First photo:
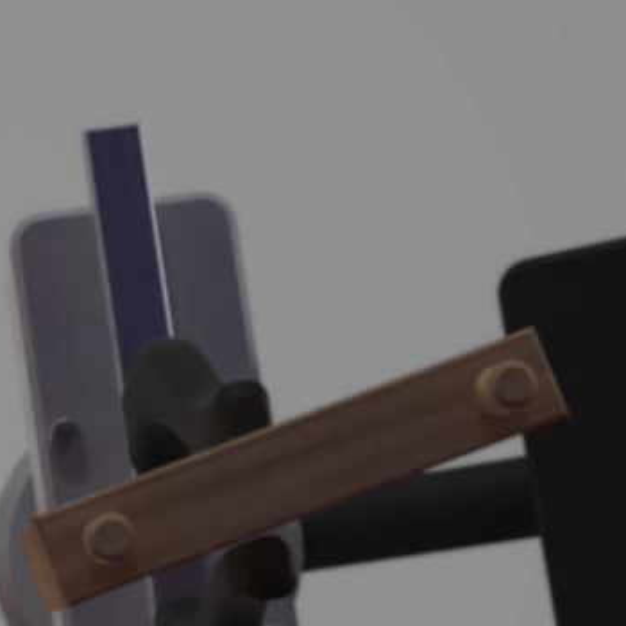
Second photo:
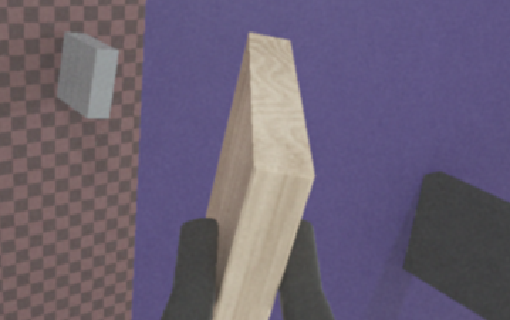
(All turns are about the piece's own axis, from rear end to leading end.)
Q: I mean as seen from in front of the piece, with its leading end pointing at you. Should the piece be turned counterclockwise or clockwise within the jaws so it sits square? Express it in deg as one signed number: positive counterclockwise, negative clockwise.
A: -13.0
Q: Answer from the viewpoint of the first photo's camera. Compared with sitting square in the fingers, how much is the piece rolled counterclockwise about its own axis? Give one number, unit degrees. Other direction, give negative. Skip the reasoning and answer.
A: 13.0
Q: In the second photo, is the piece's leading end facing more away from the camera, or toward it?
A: Away
